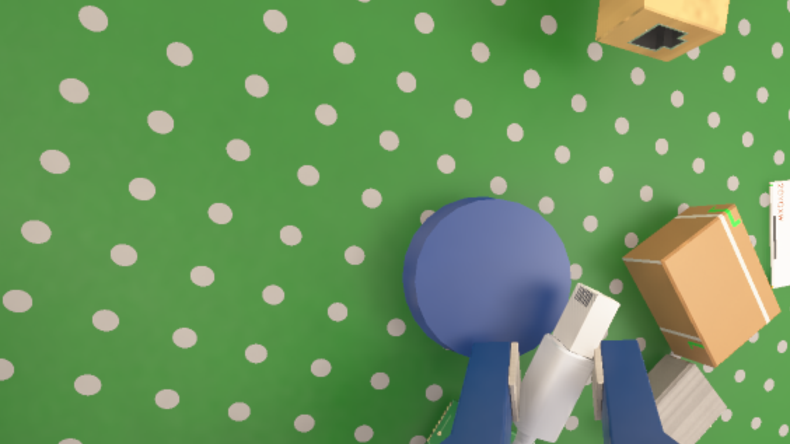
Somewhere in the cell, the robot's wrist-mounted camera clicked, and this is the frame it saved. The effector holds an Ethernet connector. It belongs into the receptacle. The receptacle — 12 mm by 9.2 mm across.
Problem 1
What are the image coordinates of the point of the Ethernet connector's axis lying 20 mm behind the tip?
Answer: x=562, y=364
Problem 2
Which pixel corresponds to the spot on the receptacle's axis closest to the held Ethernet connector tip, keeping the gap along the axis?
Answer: x=624, y=295
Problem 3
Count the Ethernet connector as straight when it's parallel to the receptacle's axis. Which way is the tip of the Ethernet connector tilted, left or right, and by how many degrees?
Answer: Right, 20 degrees
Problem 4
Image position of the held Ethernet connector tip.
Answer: x=598, y=293
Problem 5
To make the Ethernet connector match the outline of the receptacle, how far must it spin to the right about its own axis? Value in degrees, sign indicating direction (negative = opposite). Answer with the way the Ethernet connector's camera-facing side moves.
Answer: -1
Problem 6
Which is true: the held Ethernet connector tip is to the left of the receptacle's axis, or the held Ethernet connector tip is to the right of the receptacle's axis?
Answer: Left
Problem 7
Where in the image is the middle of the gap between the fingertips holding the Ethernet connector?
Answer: x=555, y=360
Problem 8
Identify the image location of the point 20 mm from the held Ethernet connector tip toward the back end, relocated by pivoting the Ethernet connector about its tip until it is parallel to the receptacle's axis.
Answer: x=589, y=372
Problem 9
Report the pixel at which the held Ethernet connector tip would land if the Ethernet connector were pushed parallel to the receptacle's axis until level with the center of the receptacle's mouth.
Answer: x=628, y=35
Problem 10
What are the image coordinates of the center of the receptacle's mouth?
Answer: x=657, y=38
